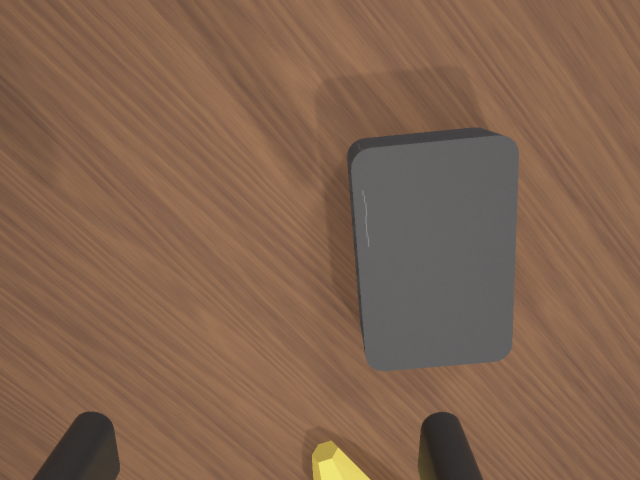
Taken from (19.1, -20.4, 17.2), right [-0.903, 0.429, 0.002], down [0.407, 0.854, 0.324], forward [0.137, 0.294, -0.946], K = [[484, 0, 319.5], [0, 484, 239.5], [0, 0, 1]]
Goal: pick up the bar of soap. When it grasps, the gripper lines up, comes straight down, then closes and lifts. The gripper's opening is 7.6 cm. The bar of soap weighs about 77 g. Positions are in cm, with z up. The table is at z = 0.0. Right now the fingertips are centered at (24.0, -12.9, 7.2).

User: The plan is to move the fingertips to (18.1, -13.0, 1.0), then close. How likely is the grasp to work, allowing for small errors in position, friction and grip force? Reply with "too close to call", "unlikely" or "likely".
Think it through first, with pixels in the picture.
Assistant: Open fingertips: (325, 258) and (537, 259)
Their height above the table: 1.0 cm
Way in: clear.
The fingers overlap it by 1.4 cm from their tips.
Width at the pads: 5.2 cm
Once gripped, the pads press on it about 5° from head-on.
Weight: about 77 g
Center of mass: (429, 250), 0.4 cm horizontally from the middle of where it's gripped
The pads can hold that.
Answer: likely

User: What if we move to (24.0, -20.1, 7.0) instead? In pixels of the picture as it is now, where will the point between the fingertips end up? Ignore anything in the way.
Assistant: (117, 193)

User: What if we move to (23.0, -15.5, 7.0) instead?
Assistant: (259, 342)
